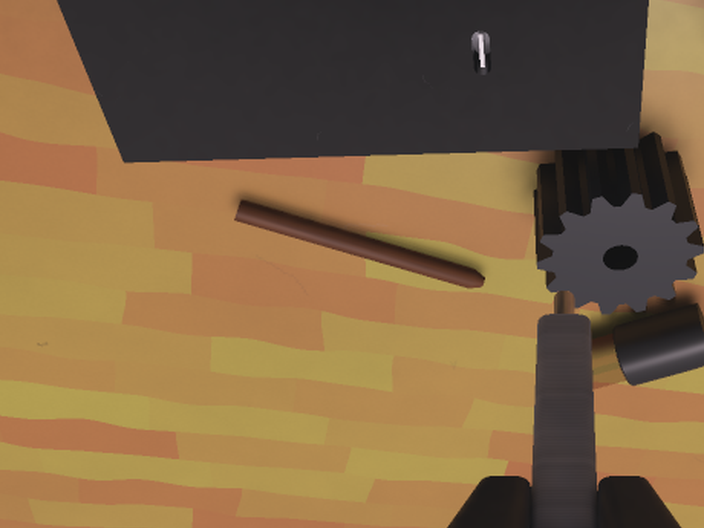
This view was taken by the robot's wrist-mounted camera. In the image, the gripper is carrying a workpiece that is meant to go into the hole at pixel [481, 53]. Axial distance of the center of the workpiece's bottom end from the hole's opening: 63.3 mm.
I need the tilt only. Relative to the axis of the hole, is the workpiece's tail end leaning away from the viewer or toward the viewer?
Toward
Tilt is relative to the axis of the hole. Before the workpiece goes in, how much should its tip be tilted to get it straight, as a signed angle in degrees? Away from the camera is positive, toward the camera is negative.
-7°
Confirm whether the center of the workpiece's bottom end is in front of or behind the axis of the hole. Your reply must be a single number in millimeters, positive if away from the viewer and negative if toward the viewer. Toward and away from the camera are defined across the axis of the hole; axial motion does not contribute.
-0.6
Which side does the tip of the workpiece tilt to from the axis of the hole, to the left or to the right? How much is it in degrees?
Right, 3°
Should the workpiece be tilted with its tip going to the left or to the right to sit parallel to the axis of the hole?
Left
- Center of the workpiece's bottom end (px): (564, 315)
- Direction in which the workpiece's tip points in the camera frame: [0.00, -0.55, 0.83]
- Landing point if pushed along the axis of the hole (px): (545, 50)
